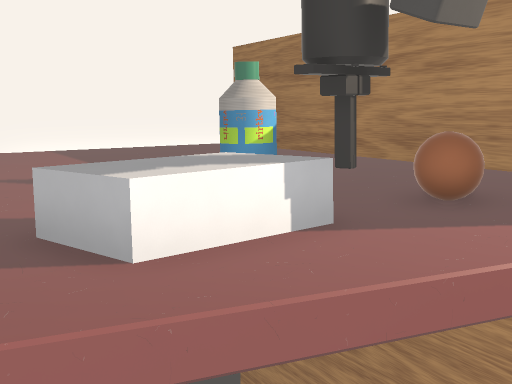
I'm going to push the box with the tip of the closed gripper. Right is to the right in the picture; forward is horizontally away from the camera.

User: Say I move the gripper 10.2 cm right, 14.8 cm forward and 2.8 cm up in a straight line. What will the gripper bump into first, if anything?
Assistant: Nothing
